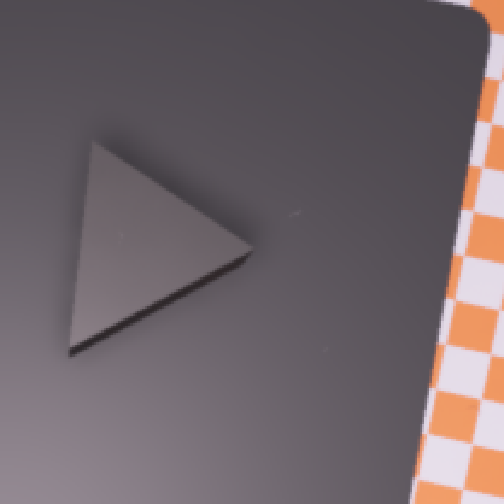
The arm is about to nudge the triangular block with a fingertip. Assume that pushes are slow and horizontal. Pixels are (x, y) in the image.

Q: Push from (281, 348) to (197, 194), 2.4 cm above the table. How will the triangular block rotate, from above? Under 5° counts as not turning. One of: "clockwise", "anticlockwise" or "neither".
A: anticlockwise
